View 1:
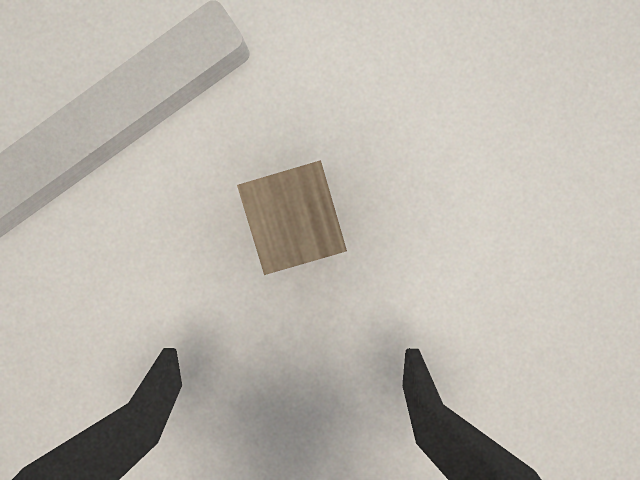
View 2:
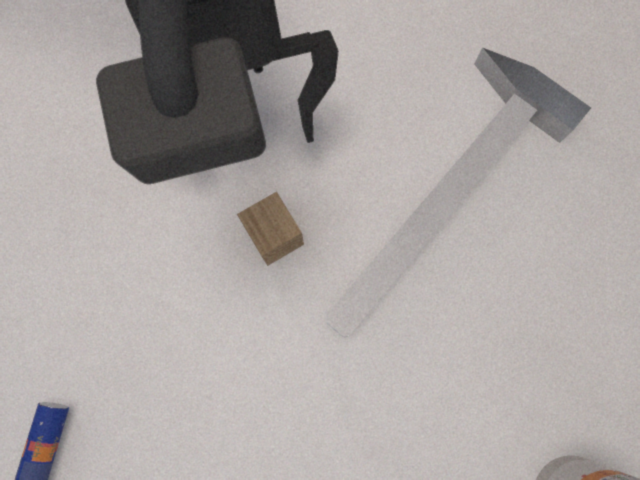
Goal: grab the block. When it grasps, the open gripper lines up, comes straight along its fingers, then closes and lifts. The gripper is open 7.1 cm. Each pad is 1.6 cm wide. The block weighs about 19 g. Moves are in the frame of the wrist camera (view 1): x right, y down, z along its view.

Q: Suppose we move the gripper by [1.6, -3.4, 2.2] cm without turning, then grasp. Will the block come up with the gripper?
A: No

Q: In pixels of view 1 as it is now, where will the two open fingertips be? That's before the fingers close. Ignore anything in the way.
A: [243, 259] and [436, 259]

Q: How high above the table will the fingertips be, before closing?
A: 2.0 cm

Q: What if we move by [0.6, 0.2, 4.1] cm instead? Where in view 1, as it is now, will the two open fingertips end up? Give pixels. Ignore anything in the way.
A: [224, 343] and [398, 344]

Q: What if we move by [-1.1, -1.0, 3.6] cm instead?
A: [179, 317] and [357, 317]

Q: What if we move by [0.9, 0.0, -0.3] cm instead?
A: [204, 371] and [434, 371]

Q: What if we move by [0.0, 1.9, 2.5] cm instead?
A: [200, 399] and [390, 400]

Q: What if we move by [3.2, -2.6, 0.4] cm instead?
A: [280, 286] and [498, 286]

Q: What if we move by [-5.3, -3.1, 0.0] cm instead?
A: [12, 270] and [236, 270]

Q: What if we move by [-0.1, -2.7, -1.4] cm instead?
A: [160, 288] and [409, 288]

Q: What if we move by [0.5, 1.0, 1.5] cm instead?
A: [207, 384] and [410, 385]
